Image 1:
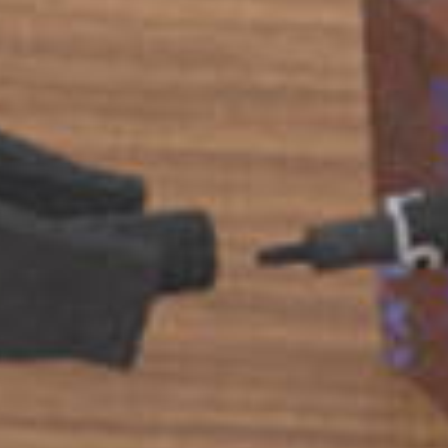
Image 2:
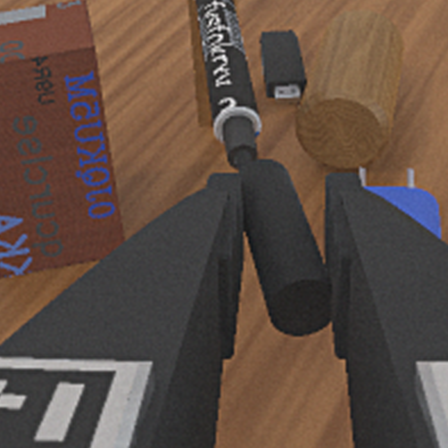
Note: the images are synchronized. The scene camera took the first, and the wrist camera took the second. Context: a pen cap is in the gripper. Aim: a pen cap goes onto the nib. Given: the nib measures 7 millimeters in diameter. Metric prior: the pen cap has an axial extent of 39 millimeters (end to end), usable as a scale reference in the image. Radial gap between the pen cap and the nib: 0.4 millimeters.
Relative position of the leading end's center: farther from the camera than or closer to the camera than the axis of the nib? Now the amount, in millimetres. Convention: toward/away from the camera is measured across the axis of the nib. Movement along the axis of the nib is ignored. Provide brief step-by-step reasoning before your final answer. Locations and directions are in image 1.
Image 1: leading end at (206, 249), nib at (256, 259)
Image 2: leading end at (261, 183), nib at (246, 178)
Let g be the gap along the axis, d the offset away from image 1's camera, and s the offset downward in image 1
s ≈ -2.4 mm
In image 1 it looks 6.2 mm out along the axis: 0.98 g + 0.21 d = 6.2
In image 2 it looks 2.6 mm across the axis (right is positive): -0.95 d + 0.31 s = 2.6
Solving: g = 7.1 mm, d = -3.5 mm
Final answer: 3.5 mm closer
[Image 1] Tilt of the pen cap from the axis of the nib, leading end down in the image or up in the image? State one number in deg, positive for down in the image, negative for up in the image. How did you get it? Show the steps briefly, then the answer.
Leading end at (206, 249)
10 mm back along its center line: (132, 256)
If it were straight, that would be at (131, 262)
The difference has a component of 5.2 px up in the image
At about 7.75 px/mm, that's 5.2 / 7.75 = 0.7 mm
Its tail end leans asin(0.7 / 10) = 4° that way, so its leading end points down in the image
Final answer: 4
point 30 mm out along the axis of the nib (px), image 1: (31, 297)
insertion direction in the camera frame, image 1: [0.94, -0.15, 0.30]
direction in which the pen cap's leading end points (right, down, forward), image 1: [0.92, -0.07, 0.38]
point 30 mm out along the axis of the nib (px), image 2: (265, 280)
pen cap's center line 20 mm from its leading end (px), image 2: (281, 242)
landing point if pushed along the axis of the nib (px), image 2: (257, 162)
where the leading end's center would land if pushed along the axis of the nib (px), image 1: (259, 240)
